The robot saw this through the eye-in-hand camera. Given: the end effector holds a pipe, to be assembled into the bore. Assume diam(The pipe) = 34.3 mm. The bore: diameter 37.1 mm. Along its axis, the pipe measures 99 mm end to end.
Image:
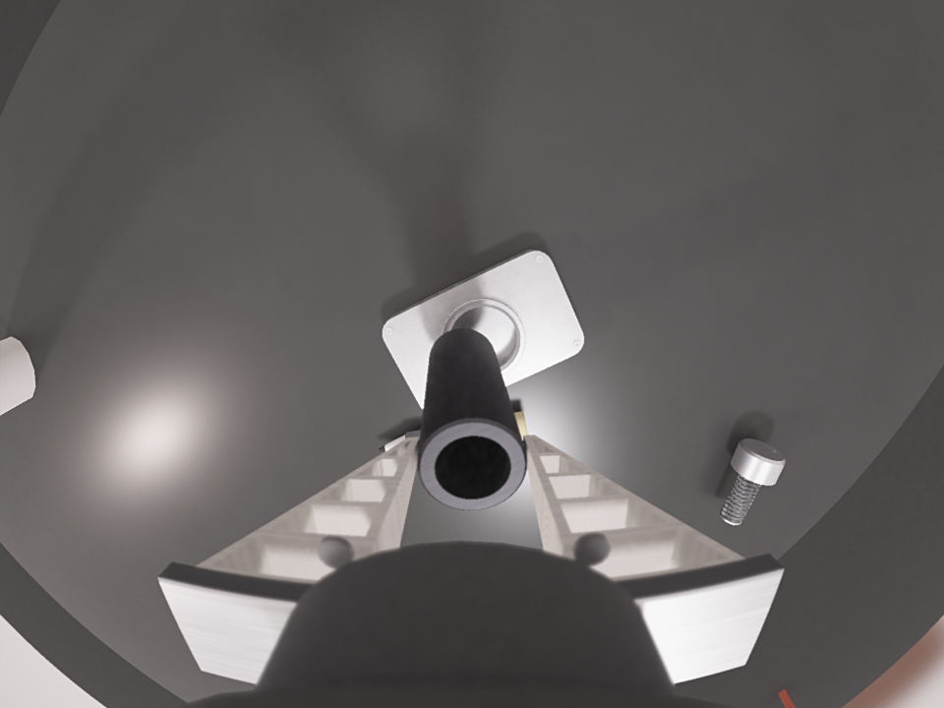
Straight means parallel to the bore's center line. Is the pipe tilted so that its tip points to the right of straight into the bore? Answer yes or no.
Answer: no
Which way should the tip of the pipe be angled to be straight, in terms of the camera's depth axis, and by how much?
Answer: Away from the camera, 2°
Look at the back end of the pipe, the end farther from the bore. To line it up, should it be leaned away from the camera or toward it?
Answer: Toward it
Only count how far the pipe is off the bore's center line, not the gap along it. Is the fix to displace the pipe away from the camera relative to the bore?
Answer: No
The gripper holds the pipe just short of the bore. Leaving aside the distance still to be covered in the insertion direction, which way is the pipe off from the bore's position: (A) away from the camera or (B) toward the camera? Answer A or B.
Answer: A
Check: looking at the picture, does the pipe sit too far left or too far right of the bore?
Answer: Too far left
